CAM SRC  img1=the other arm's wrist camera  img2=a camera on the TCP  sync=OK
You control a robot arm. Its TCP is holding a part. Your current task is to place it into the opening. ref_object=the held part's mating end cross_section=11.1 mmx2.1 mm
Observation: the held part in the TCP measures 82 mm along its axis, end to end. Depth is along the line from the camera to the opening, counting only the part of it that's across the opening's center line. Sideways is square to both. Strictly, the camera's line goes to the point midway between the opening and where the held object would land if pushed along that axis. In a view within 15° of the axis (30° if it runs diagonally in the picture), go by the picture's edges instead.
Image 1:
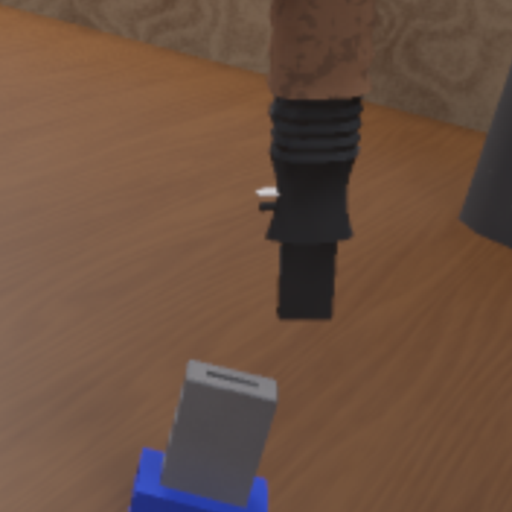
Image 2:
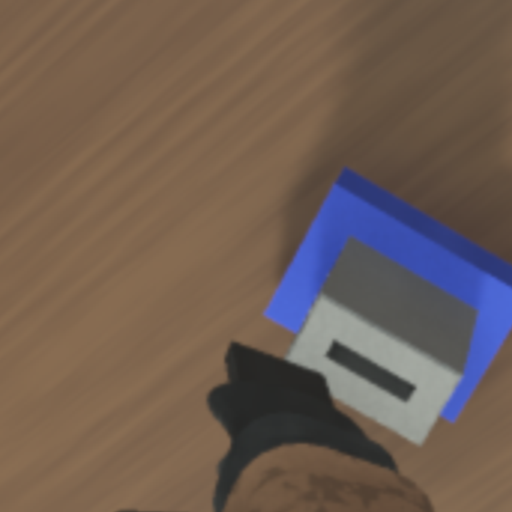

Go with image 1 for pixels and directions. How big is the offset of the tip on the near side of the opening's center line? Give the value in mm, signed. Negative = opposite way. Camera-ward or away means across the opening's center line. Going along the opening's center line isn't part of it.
0
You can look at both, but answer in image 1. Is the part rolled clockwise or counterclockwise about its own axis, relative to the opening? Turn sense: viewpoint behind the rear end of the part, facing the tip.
Counterclockwise
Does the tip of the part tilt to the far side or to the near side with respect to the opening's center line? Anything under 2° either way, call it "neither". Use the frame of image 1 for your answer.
Far side
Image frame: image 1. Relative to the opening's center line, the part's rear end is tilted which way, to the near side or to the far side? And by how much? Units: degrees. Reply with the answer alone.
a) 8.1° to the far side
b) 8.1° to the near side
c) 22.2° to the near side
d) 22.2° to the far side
b
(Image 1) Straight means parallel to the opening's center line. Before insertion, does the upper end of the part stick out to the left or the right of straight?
left
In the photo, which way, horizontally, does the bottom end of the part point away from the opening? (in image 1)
Right
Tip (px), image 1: (304, 317)
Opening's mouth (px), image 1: (232, 379)
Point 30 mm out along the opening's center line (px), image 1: (267, 256)
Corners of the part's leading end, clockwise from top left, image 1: (278, 316), (329, 315), (330, 319), (279, 320)
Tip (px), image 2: (274, 365)
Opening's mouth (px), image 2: (370, 371)
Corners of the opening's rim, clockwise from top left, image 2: (334, 339), (416, 386), (407, 403), (324, 356)
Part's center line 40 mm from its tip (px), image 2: (308, 500)
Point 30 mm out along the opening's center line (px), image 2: (337, 458)
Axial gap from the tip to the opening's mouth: 19 mm
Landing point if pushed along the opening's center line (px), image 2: (300, 316)
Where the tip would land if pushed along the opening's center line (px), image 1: (281, 394)
